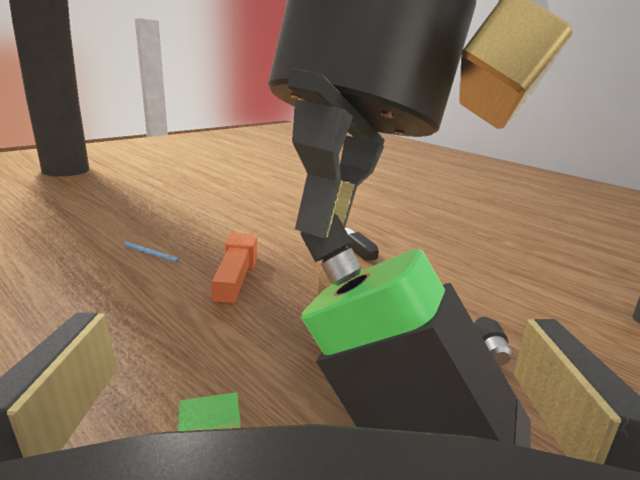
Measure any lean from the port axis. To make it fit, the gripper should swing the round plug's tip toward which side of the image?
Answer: Right

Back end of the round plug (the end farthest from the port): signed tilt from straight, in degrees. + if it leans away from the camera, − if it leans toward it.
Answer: 11°

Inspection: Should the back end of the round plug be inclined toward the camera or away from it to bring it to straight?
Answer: The back end should be inclined 11° toward the camera.

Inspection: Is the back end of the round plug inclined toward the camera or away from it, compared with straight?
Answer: The back end is inclined 11° away from the camera.
